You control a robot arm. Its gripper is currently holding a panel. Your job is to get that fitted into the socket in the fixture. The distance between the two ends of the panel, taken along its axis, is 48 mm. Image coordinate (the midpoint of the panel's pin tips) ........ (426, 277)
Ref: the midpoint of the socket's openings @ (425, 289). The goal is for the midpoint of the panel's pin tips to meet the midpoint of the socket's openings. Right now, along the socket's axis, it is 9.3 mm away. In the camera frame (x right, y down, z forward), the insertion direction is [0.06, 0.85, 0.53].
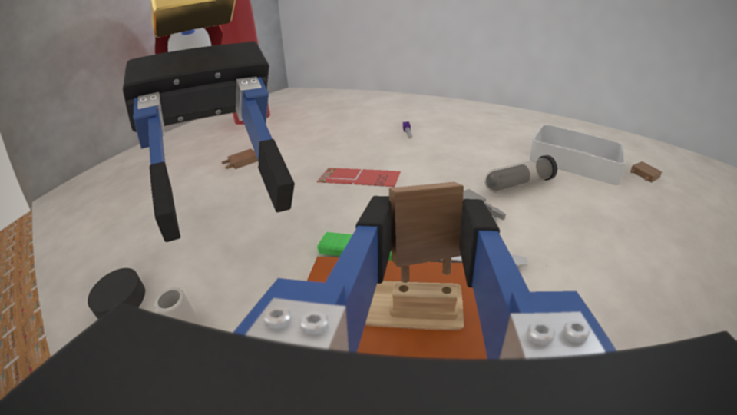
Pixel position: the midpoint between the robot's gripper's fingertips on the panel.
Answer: (426, 222)
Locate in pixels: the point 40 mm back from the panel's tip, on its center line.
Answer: (426, 203)
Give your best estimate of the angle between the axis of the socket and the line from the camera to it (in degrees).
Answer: 45 deg
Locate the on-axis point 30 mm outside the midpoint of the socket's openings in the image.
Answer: (427, 246)
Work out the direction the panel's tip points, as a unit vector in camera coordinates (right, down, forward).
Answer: [0.05, 0.96, 0.28]
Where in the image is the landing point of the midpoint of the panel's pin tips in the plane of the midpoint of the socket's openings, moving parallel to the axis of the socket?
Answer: (425, 289)
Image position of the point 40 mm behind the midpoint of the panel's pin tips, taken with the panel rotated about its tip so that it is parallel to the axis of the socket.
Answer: (429, 212)
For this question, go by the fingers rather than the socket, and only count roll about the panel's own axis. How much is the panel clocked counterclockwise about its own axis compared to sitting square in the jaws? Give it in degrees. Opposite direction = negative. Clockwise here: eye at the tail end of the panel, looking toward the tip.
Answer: 23
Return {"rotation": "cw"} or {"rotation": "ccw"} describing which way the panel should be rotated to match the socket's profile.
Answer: {"rotation": "cw"}
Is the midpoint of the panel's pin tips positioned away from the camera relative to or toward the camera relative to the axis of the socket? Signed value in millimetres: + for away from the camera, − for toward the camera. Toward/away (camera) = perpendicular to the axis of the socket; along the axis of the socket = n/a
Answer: 0
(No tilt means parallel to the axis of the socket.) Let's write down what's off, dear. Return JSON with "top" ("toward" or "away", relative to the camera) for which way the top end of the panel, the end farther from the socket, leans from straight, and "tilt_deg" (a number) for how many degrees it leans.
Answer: {"top": "away", "tilt_deg": 15}
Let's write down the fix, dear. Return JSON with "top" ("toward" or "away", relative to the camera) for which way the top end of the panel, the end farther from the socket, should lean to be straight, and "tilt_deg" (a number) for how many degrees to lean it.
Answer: {"top": "toward", "tilt_deg": 15}
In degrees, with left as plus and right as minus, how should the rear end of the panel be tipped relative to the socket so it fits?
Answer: -2°
